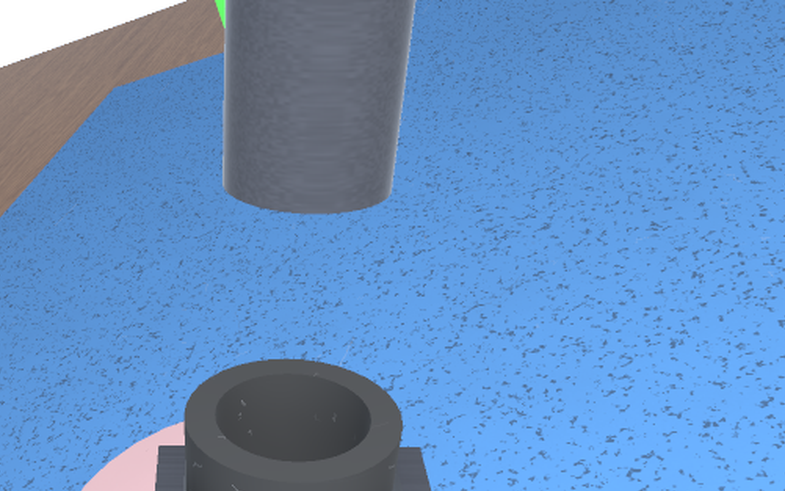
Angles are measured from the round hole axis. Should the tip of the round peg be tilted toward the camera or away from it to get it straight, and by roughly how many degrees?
Away from the camera, 2°
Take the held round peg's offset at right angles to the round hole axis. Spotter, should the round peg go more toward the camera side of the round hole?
Yes
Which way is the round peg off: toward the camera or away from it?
Away from the camera, 1 mm.
